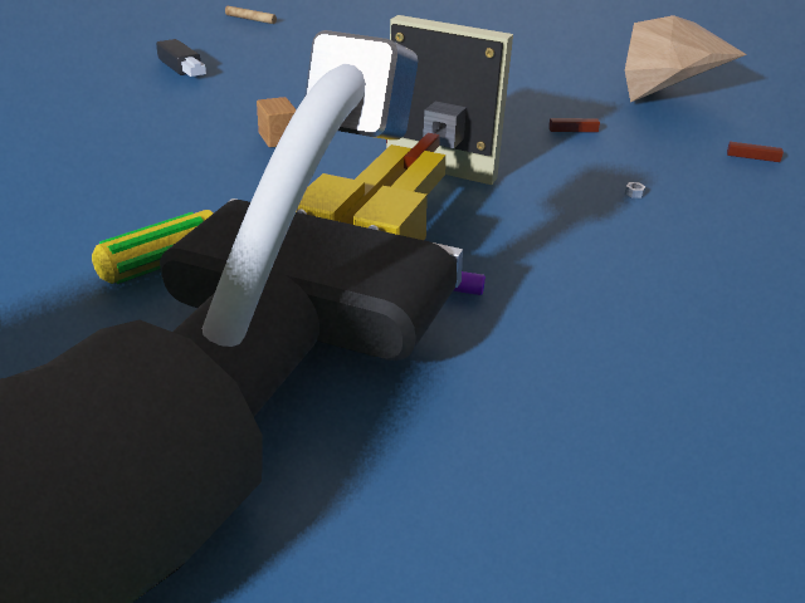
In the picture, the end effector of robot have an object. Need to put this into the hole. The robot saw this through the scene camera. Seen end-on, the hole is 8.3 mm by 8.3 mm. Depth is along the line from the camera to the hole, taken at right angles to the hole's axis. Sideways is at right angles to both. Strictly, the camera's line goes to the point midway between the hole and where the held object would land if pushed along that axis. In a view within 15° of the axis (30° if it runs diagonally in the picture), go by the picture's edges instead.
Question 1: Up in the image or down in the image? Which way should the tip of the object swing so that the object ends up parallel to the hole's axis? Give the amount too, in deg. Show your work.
Tip at [433, 139]
30 mm back along its center line: [411, 162]
If it were straight, that would be at [410, 160]
The difference has a component of 2.0 px down in the image
At about 2.0 px/mm, that's 2.0 / 2.0 = 1.0 mm
Its back end leans asin(1.0 / 30) = 2° that way, so its tip points up in the image
Answer: down, 2°
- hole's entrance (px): [439, 129]
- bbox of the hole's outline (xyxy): [431, 120, 446, 138]
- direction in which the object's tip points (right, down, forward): [0.39, -0.53, 0.76]
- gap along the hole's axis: 8.5 mm
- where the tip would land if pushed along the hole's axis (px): [439, 134]
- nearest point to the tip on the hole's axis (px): [433, 134]
